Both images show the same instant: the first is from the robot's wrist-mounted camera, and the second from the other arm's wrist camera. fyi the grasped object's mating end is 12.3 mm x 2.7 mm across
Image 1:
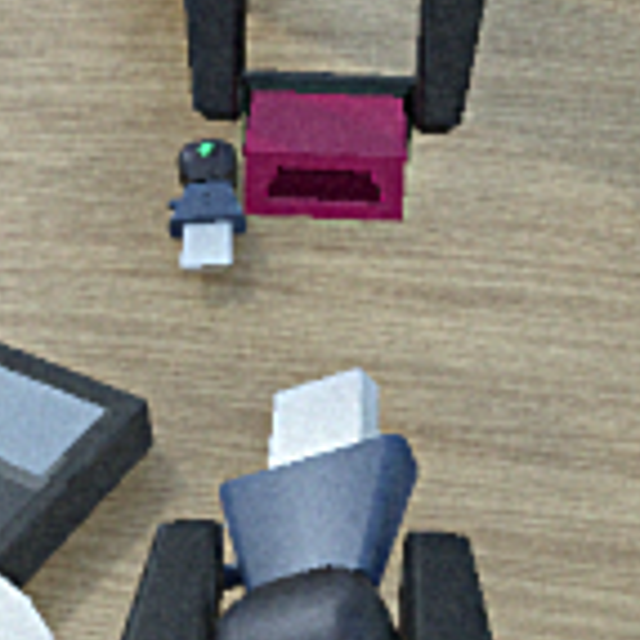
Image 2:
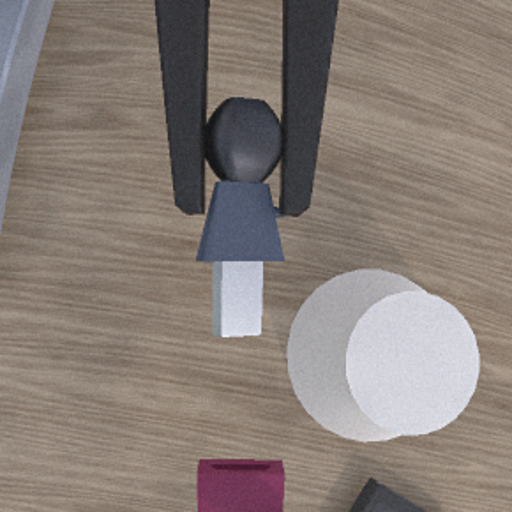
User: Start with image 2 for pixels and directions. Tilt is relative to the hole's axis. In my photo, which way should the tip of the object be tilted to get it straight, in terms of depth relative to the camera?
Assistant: Toward the camera

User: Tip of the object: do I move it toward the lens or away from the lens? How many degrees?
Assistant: Toward the lens, 2°

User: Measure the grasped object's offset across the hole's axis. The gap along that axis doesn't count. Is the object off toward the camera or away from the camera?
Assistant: away from the camera

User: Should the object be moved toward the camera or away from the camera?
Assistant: toward the camera

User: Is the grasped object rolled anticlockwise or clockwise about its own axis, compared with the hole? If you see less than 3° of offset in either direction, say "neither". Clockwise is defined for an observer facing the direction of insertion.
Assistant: Anticlockwise

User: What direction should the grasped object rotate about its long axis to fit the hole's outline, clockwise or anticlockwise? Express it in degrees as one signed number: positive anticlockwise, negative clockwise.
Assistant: -23
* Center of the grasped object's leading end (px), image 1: x=322, y=389
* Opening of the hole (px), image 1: x=324, y=186
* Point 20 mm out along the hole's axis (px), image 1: x=319, y=266
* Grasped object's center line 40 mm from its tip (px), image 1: x=310, y=628
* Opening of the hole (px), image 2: x=240, y=466
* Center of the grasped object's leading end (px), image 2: x=239, y=335
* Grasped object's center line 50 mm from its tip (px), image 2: x=243, y=122
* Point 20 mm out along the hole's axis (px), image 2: x=242, y=381
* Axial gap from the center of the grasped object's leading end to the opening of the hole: 28.9 mm
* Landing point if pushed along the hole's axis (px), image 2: x=237, y=450
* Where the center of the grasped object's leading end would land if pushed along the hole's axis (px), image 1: x=327, y=261
